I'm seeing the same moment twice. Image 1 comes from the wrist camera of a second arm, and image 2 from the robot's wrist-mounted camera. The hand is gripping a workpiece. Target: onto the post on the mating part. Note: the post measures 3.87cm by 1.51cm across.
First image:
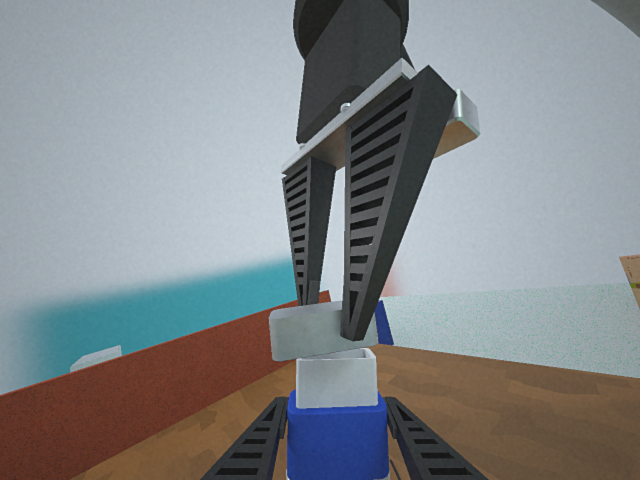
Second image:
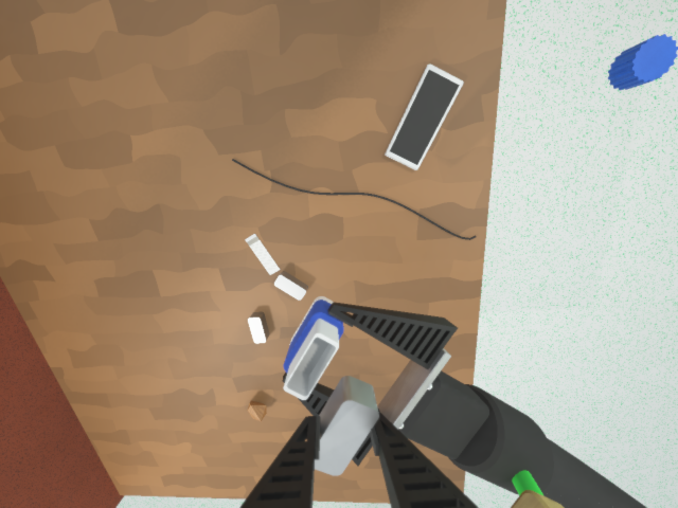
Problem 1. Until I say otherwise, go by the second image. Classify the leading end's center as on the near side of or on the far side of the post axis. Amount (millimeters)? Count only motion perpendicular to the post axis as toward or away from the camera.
Far side, 17.0 mm
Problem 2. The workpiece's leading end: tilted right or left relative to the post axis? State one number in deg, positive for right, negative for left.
1
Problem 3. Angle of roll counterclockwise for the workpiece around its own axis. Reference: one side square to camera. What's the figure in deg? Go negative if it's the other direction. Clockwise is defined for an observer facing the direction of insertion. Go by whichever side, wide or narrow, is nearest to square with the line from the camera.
-29
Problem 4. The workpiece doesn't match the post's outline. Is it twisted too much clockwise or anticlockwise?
anticlockwise
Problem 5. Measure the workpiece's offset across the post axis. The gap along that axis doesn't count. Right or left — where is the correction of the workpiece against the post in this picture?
Left
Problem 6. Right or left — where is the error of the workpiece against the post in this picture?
Right
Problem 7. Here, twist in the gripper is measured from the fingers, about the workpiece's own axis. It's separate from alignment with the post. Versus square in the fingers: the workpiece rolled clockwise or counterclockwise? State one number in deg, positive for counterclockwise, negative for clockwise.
-27
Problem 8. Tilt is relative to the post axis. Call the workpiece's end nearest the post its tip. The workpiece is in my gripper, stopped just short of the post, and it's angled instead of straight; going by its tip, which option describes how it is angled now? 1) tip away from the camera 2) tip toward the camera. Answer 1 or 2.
2
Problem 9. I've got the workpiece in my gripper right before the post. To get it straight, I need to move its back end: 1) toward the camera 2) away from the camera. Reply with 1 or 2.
1
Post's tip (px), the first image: (335,353)
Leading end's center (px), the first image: (324,345)
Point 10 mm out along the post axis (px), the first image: (334,333)
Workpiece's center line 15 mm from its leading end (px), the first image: (320,308)
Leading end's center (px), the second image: (341,410)
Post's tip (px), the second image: (311,367)
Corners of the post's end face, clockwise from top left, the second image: (316,331), (340,344), (305,401), (281,389)
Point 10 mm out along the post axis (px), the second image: (309,378)
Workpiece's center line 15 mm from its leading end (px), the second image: (342,439)
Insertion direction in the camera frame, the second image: [-0.04, -0.11, 0.99]
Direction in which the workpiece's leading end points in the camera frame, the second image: [-0.03, -0.23, 0.97]
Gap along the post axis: 11.3 mm
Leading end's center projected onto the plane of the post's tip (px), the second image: (340,395)
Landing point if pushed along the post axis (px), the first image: (325,374)
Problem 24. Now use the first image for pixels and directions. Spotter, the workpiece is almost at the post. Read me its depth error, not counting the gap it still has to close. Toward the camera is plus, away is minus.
+23.2 mm
